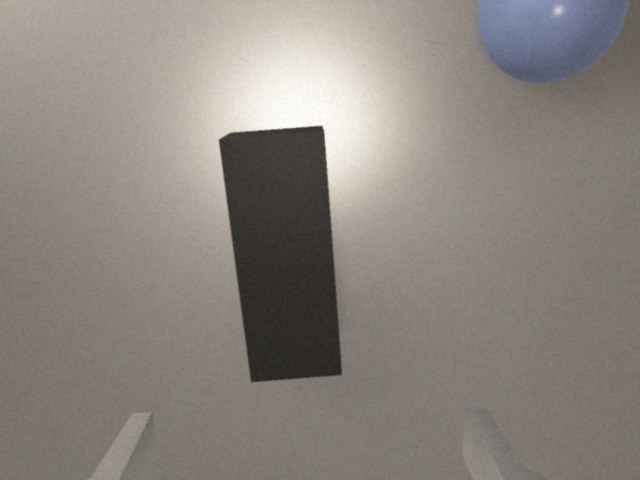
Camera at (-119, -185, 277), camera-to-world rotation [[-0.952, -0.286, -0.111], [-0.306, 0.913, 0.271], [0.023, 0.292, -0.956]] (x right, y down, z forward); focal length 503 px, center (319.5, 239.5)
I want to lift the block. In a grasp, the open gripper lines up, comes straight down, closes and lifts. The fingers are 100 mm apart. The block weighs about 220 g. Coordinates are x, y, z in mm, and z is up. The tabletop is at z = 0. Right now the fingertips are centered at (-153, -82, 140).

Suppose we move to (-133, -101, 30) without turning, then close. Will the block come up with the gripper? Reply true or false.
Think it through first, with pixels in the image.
Open fingertips: (187, 256) and (380, 254)
Their height above the table: 30 mm
Way in: clear.
The fingers overlap it by 8 mm from their tips.
Width at the pads: 50 mm
Once gripped, the pads press on it head-on.
Weight: about 220 g
Center of mass: (286, 254), 3 mm horizontally from the middle of where it's gripped
The pads can hold that.
Answer: true
